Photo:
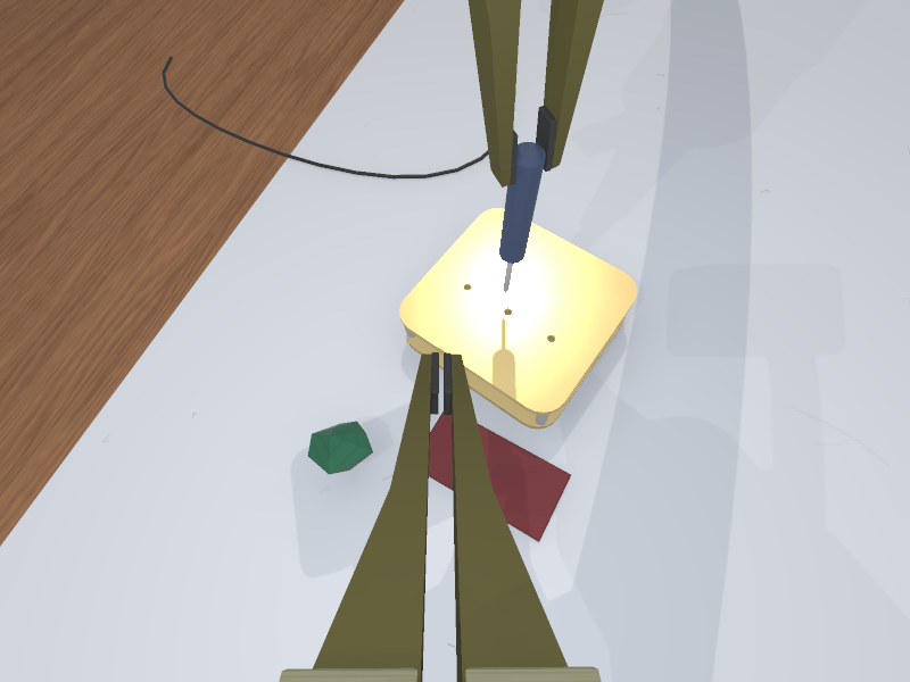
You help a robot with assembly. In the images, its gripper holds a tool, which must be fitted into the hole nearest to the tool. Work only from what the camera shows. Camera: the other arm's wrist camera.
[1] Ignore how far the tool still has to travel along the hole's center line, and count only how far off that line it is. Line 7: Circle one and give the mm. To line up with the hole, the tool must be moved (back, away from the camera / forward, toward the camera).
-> Forward, toward the camera, 3.7 mm
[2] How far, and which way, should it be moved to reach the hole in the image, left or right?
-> 2.0 mm right
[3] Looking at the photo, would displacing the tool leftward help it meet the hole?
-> No
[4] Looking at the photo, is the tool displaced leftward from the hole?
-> Yes
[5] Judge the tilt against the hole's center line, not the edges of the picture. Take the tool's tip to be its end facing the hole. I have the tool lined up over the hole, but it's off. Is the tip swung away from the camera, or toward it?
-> Away from the camera.
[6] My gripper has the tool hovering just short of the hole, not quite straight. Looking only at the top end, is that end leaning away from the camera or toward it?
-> Toward the camera.
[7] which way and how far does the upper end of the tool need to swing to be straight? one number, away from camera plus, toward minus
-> +1.9°
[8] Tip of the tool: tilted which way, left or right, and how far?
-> 2.6° to the left
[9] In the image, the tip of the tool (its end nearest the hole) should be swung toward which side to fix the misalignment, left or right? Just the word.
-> right
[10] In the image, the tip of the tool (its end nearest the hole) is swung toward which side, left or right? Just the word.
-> left
